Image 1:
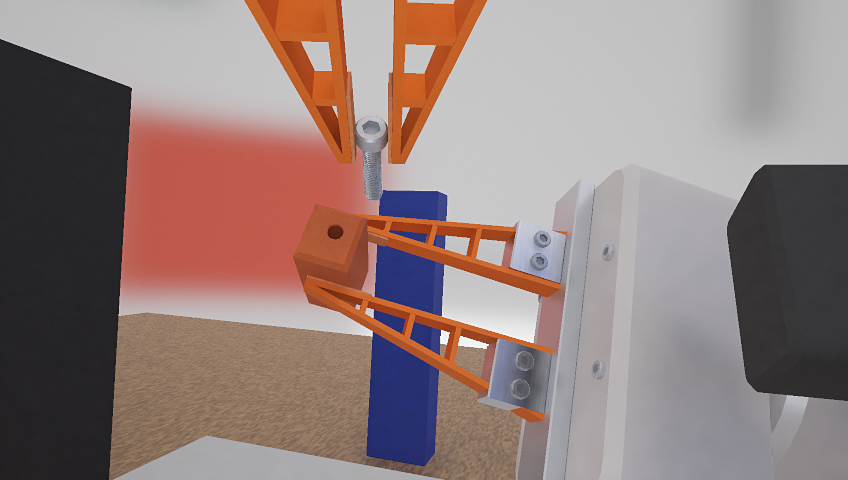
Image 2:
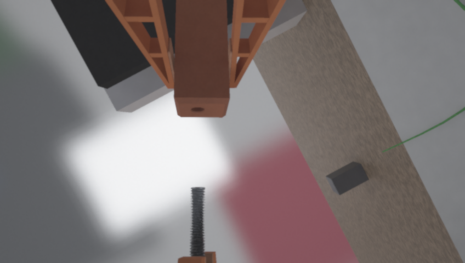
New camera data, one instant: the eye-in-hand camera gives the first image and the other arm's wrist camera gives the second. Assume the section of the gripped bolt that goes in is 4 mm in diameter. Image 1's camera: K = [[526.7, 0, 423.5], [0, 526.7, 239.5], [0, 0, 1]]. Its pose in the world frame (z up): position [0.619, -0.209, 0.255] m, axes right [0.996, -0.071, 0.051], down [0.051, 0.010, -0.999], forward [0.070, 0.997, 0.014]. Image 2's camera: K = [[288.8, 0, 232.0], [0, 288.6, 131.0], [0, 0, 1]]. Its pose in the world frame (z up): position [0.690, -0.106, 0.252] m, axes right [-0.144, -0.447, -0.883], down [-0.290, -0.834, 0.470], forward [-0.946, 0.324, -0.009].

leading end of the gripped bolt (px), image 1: (373,193)
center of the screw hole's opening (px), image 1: (335,231)
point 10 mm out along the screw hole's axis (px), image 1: (332,214)
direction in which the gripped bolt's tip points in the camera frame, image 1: [-0.07, 0.44, 0.90]
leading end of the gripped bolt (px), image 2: (197,187)
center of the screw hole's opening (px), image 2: (197,110)
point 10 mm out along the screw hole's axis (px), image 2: (197,139)
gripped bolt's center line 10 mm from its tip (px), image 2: (197,227)
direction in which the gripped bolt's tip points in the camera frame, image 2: [-0.03, -0.96, 0.28]
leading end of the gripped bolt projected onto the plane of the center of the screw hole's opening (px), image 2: (197,96)
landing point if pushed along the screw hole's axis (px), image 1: (373,243)
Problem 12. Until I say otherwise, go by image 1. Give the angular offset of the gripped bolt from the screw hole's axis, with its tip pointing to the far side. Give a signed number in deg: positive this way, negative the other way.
-1
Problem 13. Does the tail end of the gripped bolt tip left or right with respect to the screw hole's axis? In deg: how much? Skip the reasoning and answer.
1 degree left
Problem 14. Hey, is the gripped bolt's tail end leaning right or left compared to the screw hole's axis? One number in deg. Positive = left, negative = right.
+1
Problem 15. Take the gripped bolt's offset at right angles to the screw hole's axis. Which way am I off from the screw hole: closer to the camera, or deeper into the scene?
Closer to the camera.
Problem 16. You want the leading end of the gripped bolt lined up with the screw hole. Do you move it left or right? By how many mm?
10 mm left
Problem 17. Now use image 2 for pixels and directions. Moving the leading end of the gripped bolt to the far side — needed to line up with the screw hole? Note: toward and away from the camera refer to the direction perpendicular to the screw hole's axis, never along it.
yes
